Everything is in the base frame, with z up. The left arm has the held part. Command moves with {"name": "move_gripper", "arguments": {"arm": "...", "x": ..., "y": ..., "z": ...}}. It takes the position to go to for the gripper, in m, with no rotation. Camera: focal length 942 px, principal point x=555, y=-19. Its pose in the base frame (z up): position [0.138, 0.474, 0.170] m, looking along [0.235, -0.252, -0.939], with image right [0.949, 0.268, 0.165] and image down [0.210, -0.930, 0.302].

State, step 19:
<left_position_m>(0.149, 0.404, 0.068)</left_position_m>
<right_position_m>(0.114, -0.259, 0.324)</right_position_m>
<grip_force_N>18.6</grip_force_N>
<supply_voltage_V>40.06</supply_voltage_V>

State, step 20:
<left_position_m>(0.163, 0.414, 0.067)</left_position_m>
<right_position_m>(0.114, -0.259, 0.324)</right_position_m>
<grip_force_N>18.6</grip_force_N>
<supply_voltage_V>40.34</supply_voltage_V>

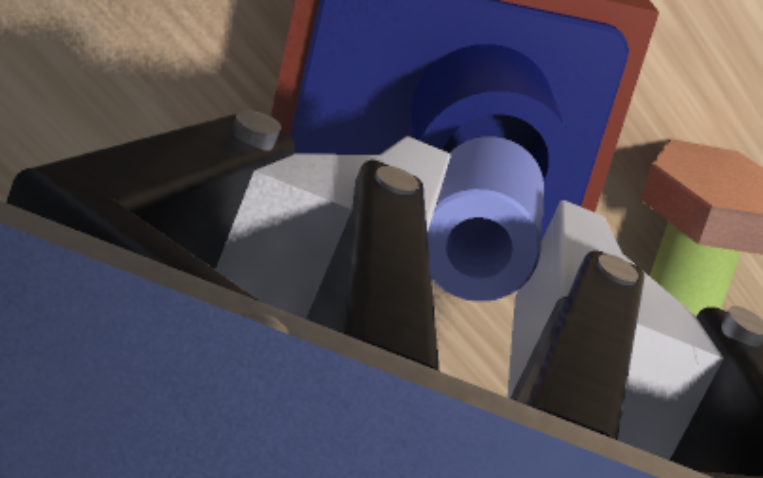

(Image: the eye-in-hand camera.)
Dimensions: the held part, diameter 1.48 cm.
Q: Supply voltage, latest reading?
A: 40.34 V
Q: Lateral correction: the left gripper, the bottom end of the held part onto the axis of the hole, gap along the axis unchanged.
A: {"name": "move_gripper", "arguments": {"arm": "left", "x": 0.165, "y": 0.413, "z": 0.067}}
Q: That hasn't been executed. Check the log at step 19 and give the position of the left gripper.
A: (0.149, 0.404, 0.068)
